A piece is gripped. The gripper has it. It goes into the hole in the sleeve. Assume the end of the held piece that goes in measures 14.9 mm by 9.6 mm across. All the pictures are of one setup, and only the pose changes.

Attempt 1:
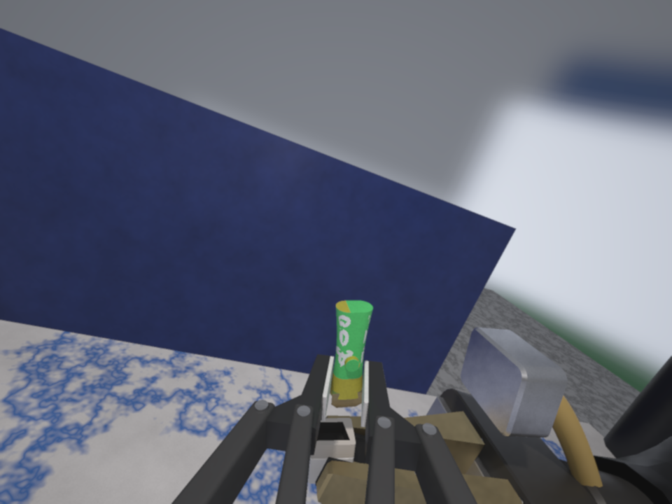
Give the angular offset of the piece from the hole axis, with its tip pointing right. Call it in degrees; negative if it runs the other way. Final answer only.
1
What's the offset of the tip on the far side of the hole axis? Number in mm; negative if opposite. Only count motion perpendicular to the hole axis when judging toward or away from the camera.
-1.7
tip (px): (344, 402)
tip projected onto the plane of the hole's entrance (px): (341, 435)
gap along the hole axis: 19.0 mm

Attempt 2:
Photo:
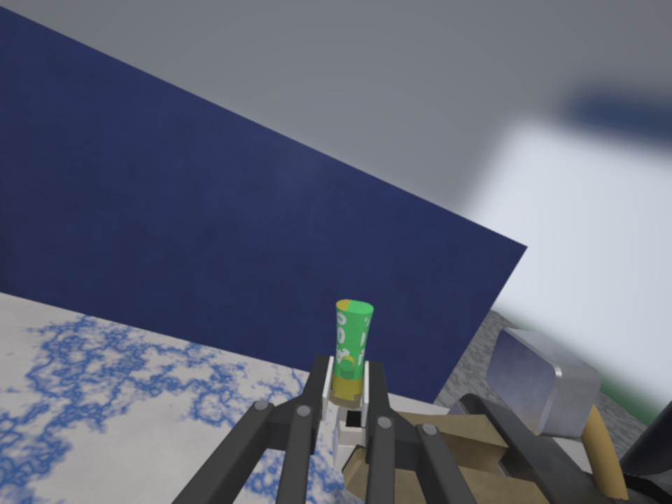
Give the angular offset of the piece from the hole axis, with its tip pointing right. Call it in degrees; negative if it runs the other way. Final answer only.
3
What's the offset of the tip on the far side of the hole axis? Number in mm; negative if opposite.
-5.7
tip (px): (345, 402)
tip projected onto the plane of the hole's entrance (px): (341, 423)
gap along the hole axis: 11.7 mm

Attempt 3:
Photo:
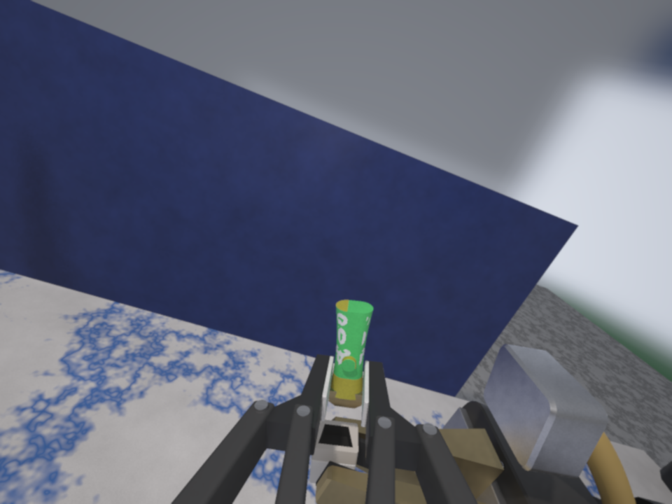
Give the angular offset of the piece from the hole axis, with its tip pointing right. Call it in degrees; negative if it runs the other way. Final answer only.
2
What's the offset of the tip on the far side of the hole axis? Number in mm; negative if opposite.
2.2
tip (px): (345, 402)
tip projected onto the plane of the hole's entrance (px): (340, 431)
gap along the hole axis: 18.4 mm

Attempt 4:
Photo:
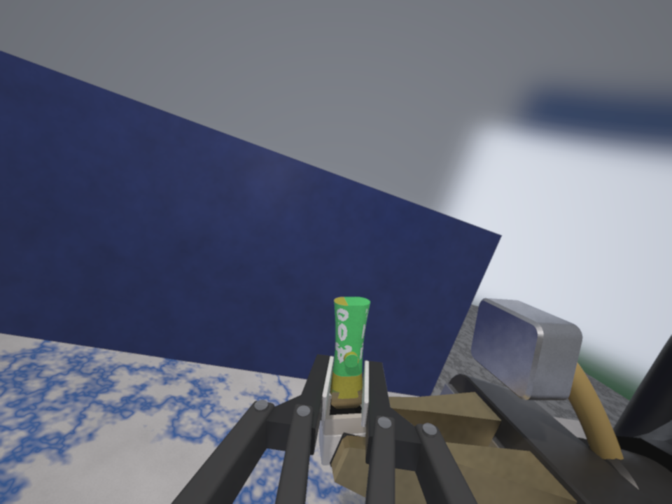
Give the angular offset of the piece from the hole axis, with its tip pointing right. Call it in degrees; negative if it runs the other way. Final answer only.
0
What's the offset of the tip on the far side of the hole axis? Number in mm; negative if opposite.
0.4
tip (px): (345, 403)
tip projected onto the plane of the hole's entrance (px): (345, 405)
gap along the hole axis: 0.7 mm

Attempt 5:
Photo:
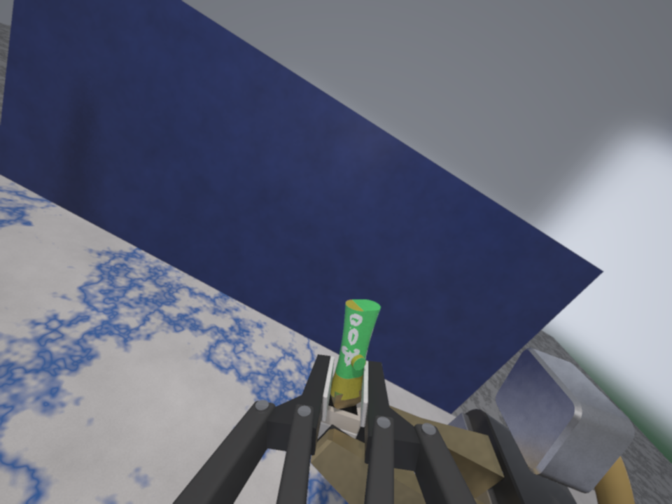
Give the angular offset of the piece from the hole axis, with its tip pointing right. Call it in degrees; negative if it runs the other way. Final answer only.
7
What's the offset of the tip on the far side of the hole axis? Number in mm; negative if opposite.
-1.9
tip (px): (343, 402)
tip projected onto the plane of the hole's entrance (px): (342, 404)
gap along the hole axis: 0.9 mm
